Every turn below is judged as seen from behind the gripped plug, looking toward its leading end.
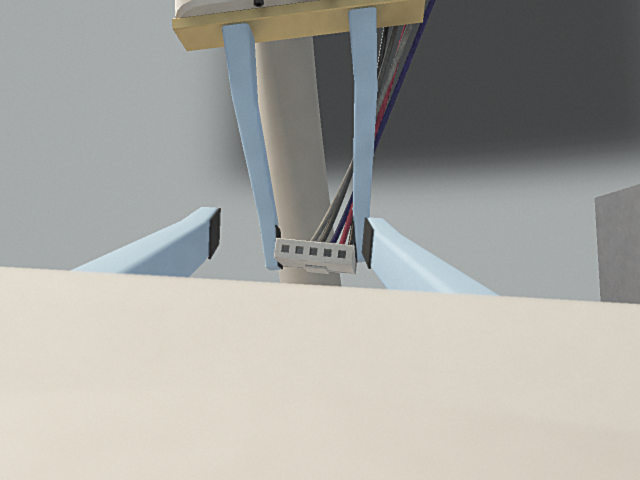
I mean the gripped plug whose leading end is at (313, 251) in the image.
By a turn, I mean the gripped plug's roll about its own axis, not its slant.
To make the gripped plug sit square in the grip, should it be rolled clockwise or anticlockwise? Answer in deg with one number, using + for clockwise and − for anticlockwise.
11
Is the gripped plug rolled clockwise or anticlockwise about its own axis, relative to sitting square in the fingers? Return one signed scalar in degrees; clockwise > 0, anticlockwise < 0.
-11
